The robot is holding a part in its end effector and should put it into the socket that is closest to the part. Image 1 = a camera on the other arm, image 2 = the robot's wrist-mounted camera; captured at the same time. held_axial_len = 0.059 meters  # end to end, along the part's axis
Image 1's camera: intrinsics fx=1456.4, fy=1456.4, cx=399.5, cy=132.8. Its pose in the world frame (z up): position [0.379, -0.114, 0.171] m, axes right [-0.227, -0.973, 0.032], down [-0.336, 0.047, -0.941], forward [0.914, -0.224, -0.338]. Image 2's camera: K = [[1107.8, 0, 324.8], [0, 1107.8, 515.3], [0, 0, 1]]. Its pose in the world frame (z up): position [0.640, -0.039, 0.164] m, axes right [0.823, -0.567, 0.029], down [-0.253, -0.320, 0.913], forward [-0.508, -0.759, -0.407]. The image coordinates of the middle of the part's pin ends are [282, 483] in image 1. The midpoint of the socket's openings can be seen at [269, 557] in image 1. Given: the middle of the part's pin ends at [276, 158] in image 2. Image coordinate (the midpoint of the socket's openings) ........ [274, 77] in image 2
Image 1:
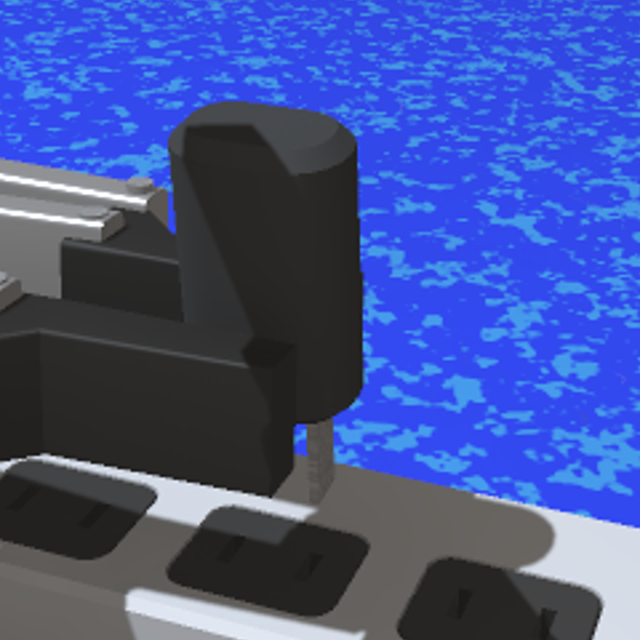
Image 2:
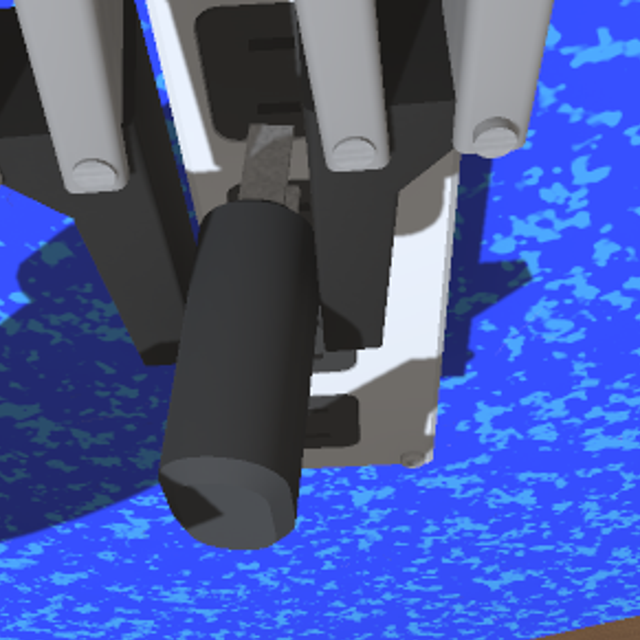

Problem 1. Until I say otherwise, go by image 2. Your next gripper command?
Swing the part's rear end 7° right, pivoting on its leading end. Shift the part 2.2 mm toward the camera. Then slide it straight in.
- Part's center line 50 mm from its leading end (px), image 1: [264, 186]
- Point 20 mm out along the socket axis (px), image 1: [269, 443]
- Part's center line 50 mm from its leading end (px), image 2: [235, 455]
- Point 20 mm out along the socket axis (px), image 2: [276, 180]
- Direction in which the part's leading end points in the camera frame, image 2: [0.09, -0.91, 0.41]
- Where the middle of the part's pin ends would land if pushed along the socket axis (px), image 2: [275, 88]
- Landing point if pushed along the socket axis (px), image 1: [282, 561]
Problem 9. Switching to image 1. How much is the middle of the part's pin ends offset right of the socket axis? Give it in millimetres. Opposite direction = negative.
2.0
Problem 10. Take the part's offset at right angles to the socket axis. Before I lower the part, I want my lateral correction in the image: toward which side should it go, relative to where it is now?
The left.
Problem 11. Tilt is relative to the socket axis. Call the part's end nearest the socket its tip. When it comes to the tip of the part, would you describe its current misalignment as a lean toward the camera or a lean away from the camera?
Away
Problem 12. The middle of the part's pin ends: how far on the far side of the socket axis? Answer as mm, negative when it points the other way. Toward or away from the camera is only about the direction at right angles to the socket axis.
-1.0
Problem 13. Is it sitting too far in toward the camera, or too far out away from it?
Too far in toward the camera
